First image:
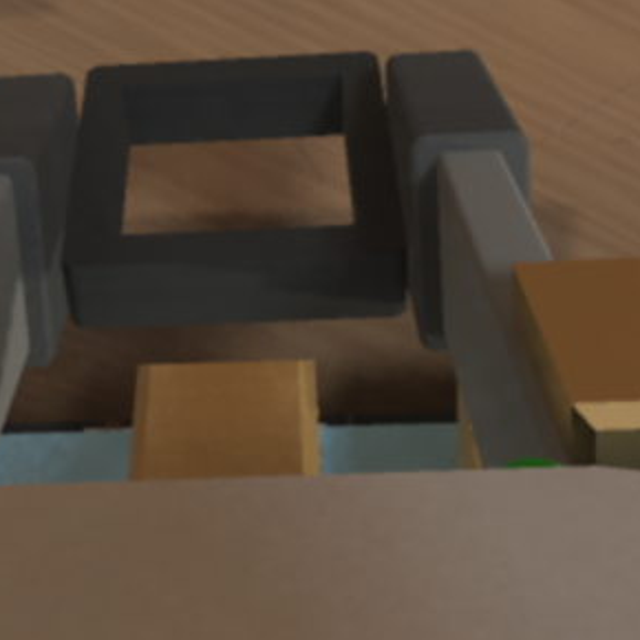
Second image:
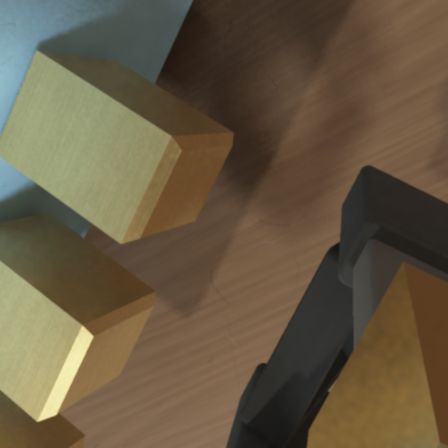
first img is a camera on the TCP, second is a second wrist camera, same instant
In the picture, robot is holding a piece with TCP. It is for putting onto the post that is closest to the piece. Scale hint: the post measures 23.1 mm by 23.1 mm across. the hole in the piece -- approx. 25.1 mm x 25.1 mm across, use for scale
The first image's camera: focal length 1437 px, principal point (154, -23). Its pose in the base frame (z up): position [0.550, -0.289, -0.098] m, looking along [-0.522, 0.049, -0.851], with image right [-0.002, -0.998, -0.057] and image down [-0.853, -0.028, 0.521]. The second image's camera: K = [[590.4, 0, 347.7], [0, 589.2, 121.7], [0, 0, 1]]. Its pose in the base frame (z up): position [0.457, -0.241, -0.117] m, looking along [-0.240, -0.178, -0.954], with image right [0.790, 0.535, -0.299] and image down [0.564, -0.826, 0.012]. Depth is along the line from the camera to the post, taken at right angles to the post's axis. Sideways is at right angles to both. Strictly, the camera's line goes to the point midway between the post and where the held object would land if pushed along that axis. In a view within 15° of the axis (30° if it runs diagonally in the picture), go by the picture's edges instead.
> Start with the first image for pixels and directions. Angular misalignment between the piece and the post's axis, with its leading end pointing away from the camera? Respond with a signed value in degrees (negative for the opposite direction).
1
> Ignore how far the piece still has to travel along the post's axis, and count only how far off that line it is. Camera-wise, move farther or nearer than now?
Farther
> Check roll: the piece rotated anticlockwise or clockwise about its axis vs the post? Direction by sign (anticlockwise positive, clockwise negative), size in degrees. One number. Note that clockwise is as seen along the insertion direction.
1
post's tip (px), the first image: (223, 420)
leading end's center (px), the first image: (236, 212)
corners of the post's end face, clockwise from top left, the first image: (150, 365), (298, 360), (303, 482), (141, 486)
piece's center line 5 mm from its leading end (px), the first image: (233, 177)
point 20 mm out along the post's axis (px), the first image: (210, 301)
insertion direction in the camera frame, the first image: [0.10, 0.85, 0.51]
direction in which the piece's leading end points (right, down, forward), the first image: [0.10, 0.85, 0.53]
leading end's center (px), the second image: (319, 303)
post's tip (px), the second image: (189, 188)
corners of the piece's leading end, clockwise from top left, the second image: (328, 247), (385, 211), (312, 343), (235, 421)
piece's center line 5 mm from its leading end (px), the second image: (341, 319)
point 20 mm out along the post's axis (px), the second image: (269, 241)
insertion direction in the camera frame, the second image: [-0.84, -0.48, 0.26]
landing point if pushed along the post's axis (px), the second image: (176, 207)
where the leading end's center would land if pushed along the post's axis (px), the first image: (256, 428)
